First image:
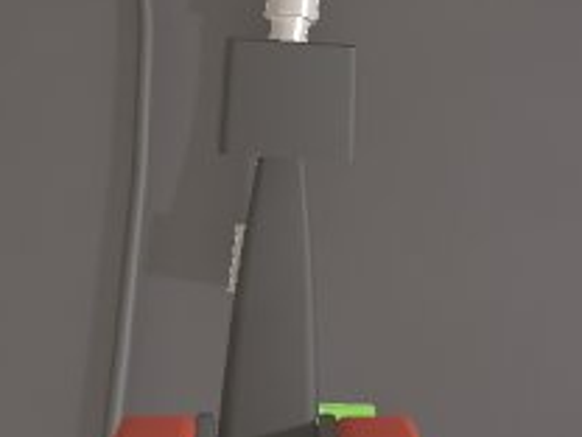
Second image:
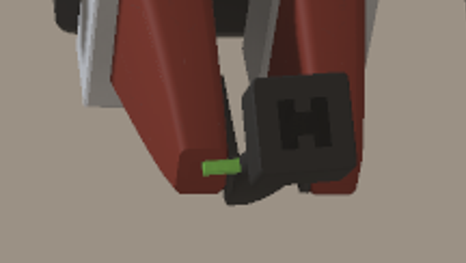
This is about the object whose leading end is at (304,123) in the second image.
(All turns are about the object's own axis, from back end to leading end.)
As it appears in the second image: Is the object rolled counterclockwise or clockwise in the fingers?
Counterclockwise
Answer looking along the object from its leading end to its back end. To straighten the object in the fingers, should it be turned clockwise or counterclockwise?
Clockwise
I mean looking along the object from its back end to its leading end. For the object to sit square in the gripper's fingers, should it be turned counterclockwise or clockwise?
Counterclockwise
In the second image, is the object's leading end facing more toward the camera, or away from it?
Toward
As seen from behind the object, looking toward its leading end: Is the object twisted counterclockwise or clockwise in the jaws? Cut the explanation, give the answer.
Clockwise
